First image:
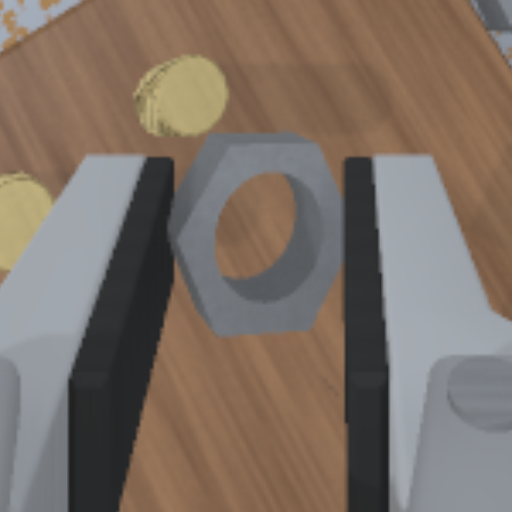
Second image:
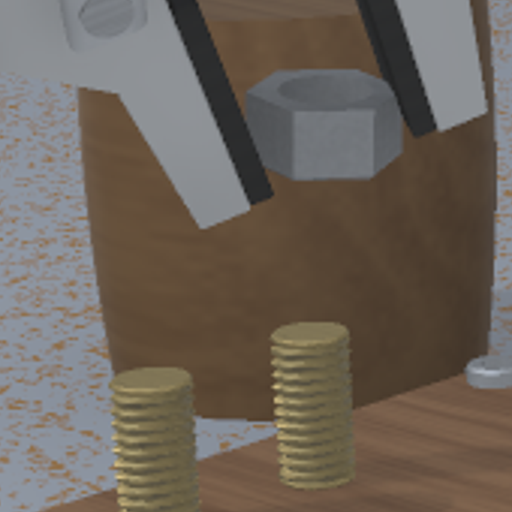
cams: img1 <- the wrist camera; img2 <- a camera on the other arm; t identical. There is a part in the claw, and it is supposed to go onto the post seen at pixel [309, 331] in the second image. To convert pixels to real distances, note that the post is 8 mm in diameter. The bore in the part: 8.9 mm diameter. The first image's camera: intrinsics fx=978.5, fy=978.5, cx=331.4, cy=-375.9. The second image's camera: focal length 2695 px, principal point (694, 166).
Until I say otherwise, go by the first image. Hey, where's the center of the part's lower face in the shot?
(245, 216)
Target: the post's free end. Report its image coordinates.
(193, 94)
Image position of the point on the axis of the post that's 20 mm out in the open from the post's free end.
(238, 86)
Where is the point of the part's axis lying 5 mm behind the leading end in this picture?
(262, 230)
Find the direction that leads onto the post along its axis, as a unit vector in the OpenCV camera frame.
[-0.32, 0.44, 0.84]
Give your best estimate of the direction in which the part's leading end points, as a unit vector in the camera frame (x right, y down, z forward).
[-0.36, 0.31, 0.88]
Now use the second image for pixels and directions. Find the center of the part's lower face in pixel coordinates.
(324, 158)
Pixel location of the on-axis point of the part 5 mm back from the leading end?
(324, 108)
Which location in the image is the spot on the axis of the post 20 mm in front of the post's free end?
(299, 134)
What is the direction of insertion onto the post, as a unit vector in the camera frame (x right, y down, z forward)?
[0.02, 0.98, 0.21]
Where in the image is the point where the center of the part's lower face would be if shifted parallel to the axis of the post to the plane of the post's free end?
(334, 357)
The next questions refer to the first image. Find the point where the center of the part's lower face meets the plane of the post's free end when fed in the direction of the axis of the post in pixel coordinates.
(197, 204)
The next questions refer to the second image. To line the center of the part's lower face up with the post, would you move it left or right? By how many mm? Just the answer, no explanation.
Left, 2.2 mm
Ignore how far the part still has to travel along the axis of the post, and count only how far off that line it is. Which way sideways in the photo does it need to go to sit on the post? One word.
left
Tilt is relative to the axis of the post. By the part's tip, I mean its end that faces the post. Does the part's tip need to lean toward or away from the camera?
It needs to lean toward the camera.
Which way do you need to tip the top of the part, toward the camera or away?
away
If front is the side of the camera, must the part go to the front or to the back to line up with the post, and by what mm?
To the back, 9.8 mm.
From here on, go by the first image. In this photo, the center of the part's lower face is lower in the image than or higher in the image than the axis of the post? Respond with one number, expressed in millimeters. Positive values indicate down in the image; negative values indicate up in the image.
+9.9
